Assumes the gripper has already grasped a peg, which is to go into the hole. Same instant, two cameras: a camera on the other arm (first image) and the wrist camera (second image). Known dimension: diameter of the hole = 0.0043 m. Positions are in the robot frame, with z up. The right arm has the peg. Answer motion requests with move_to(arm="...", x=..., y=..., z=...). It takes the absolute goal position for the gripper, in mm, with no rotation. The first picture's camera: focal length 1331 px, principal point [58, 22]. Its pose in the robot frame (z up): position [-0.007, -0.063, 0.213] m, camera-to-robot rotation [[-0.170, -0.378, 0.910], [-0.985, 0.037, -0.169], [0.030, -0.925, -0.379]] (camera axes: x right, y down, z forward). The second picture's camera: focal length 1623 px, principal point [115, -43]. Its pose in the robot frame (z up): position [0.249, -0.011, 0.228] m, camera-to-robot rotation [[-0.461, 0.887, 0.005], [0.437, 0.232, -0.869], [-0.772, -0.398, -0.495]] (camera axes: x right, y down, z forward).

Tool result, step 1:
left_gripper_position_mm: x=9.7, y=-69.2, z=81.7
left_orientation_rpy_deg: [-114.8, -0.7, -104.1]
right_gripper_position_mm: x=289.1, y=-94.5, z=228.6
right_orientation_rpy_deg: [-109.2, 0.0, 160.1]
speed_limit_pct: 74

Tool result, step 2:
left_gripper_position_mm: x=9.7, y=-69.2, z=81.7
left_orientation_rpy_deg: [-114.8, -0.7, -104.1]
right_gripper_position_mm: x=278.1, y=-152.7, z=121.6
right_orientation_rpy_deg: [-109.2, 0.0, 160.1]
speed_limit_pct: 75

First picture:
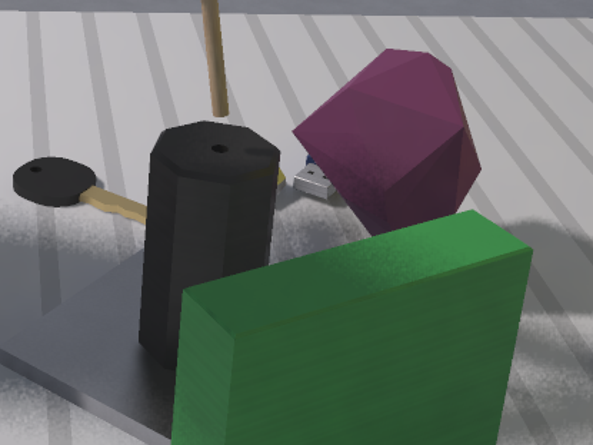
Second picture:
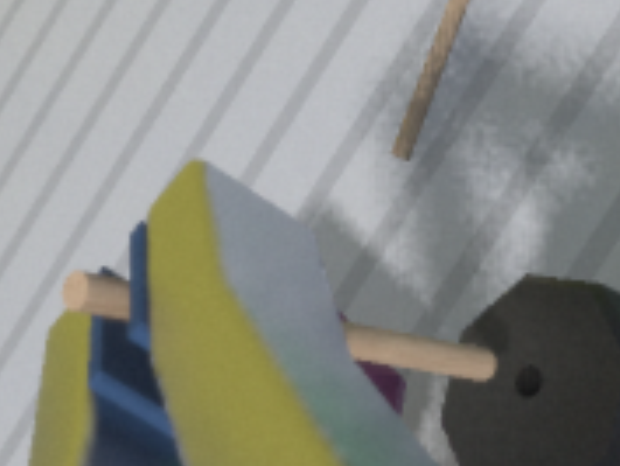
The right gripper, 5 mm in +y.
move_to(arm="right", x=278.1, y=-147.7, z=121.6)
